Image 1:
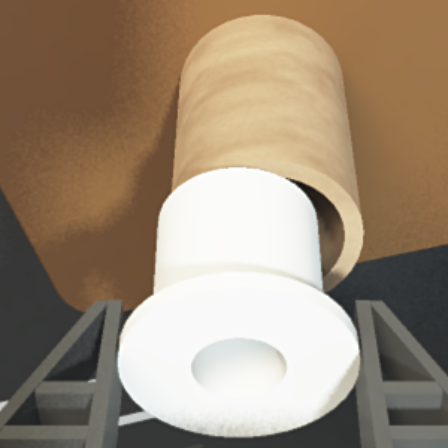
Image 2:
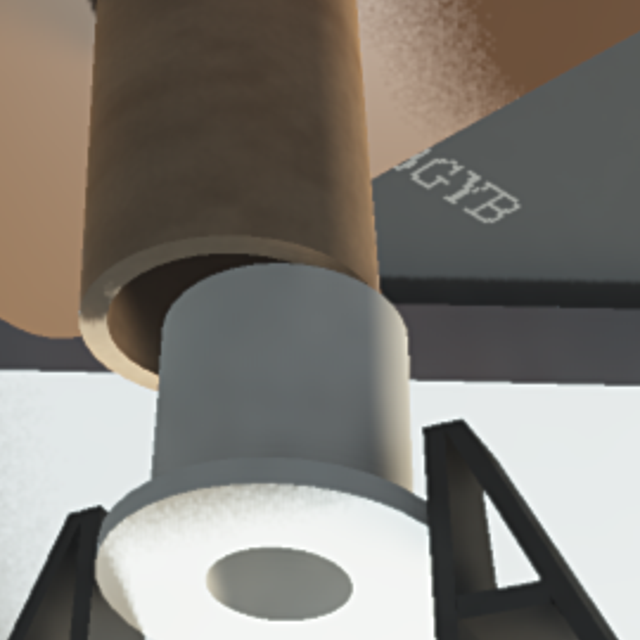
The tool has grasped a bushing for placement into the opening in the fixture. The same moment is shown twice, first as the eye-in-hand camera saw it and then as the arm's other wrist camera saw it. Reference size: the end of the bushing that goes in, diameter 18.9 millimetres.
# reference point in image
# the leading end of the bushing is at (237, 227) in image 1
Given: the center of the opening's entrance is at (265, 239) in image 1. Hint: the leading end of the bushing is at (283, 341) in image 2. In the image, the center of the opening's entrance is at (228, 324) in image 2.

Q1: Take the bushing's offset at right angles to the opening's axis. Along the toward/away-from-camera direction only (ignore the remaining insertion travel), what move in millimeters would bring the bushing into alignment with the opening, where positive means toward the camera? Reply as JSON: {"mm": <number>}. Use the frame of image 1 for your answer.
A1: {"mm": -3}
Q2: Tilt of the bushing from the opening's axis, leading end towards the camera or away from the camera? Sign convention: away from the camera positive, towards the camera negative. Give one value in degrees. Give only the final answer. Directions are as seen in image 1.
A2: -5
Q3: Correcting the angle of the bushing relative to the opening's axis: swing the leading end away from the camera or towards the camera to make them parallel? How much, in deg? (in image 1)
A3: 5 deg away
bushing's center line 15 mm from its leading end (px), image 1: (238, 324)
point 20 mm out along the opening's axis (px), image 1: (269, 359)
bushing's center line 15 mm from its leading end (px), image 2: (280, 508)
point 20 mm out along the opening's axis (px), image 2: (231, 563)
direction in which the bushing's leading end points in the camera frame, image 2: [0.11, -0.71, 0.69]
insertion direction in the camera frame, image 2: [0.06, -0.76, 0.64]
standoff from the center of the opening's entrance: 1 mm
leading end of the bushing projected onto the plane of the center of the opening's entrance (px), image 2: (283, 330)
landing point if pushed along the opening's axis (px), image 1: (237, 222)
